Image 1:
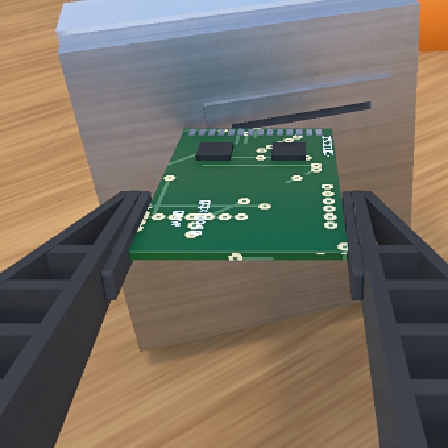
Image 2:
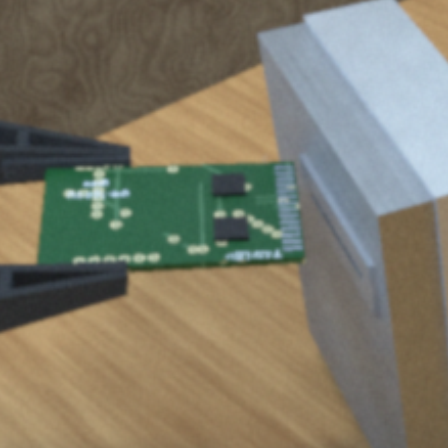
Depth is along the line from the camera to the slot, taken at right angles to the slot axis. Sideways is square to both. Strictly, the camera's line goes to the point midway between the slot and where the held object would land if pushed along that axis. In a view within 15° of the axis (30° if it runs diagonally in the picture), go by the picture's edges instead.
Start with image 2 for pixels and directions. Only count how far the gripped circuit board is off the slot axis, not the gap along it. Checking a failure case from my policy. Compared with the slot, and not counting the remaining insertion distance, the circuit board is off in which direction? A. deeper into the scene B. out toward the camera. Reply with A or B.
A
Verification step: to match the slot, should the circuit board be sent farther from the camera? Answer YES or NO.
NO
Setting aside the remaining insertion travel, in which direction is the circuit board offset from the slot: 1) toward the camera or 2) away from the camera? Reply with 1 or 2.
2
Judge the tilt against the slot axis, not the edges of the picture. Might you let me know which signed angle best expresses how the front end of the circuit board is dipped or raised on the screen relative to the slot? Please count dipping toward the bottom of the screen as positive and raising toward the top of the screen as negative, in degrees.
+14°
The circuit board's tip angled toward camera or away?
toward
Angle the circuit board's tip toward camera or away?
away
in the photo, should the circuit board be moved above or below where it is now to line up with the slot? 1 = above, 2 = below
2
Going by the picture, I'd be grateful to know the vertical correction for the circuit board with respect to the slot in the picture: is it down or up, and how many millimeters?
Down, 6.4 mm
